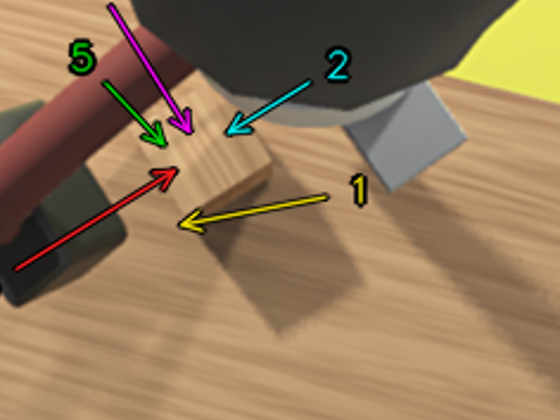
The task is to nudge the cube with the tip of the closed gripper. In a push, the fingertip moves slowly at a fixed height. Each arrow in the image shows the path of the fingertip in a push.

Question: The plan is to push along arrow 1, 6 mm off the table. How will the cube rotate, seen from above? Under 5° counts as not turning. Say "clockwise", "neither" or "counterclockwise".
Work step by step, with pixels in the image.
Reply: The push goes from (325, 197) to (182, 224).
In the image, it goes mostly left.
The center of mass is at (203, 153). Projected to the push's height, it's at (205, 157).
The push's line passes below the center of mass.
Pushing left, below the center of mass, turns it clockwise.
Answer: clockwise
